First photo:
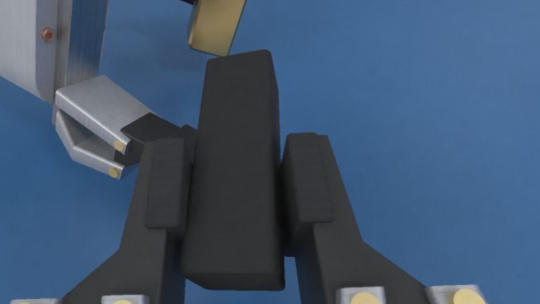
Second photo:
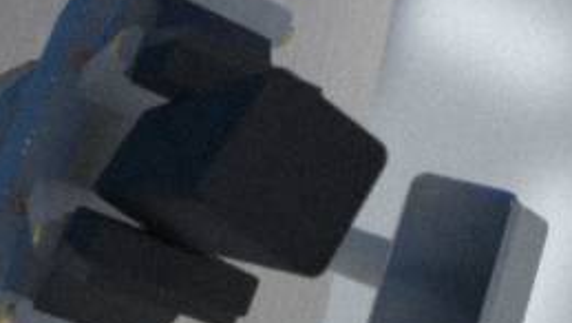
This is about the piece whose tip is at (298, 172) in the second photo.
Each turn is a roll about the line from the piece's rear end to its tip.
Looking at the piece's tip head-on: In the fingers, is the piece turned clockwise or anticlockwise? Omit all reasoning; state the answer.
clockwise

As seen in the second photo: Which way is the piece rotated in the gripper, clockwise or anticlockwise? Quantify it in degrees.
13.0 deg clockwise

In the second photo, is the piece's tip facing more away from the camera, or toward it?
toward
